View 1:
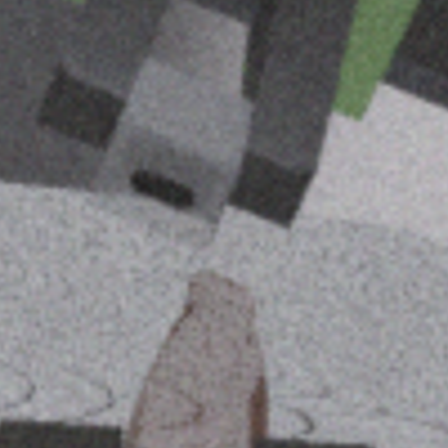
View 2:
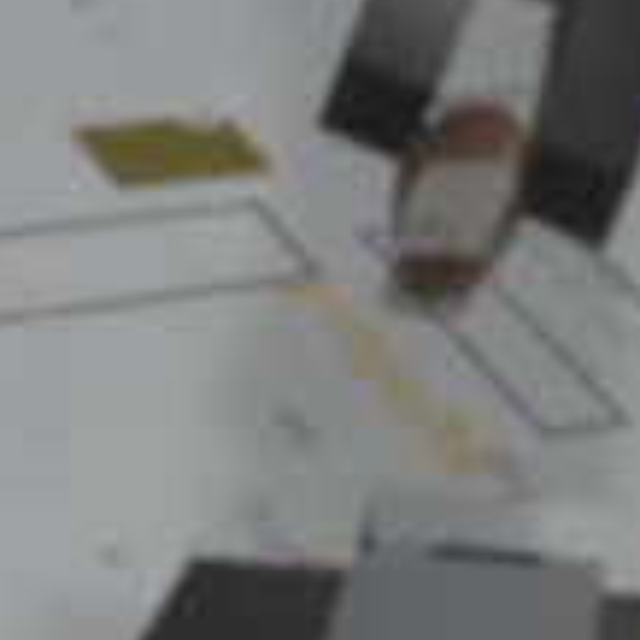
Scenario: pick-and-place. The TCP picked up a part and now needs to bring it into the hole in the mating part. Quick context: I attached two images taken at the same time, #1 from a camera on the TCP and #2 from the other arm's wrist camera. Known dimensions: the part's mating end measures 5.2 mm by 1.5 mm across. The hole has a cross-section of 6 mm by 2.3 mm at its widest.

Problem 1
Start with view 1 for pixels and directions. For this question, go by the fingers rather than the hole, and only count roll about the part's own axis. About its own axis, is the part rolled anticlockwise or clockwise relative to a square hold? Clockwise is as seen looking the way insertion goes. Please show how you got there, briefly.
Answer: Across its leading end, its midline runs from (198, 274) to (250, 297)
Square in the fingers, that would run from (196, 284) to (252, 288)
So it's rolled about 21° clockwise
Answer: clockwise
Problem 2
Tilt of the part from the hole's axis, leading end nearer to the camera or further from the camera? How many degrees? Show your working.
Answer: If it were straight, the part would be seen about 22° from end-on
It's seen about 23° from end-on
Its back end leans 23 - 22 = 1° further from the camera, so its leading end points nearer to the camera
Answer: 1° nearer
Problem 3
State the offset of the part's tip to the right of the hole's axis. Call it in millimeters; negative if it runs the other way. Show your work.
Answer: Leading end at (224, 286), hole at (162, 189)
Gap along the axis ≈ 25.9 mm
Pushed straight in, it lands at (245, 176)
Its miss has a component of 77.4 px to the right
Scale that way ≈ 11.52 px/mm
Offset = 77.4 / 11.52 = 6.7 mm
Answer: 6.7
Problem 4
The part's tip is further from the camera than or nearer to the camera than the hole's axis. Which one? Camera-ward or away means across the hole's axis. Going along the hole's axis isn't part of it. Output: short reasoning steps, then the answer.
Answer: View 1: leading end at (224, 286), hole at (162, 189)
View 2: leading end at (422, 305), hole at (487, 569)
Let g be the gap along the axis, d the offset away from view 1's camera, and s the offset to the right in view 1
s ≈ 6.7 mm
In view 1 it looks 5.4 mm out along the axis: 0.33 g + 0.94 d - 0.06 s = 5.4
In view 2 it looks 14.0 mm out along the axis: 0.43 g - 0.9 d + 0.03 s = 14.0
Solving: g = 25.9 mm, d = -2.9 mm
Answer: nearer
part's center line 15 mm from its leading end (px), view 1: (208, 372)
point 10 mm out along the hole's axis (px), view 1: (150, 228)
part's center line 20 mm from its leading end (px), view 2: (454, 211)
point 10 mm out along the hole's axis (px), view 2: (503, 488)
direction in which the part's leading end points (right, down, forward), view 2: [-0.10, 0.42, -0.90]
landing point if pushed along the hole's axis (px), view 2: (364, 483)
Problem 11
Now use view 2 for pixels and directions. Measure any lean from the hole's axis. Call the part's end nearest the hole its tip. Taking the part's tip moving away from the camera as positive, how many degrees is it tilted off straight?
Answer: -2°
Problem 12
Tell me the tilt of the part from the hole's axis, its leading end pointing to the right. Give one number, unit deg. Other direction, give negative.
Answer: 0
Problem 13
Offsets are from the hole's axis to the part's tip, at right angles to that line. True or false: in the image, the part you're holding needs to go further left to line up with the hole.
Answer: False
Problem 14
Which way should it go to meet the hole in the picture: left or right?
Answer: Right
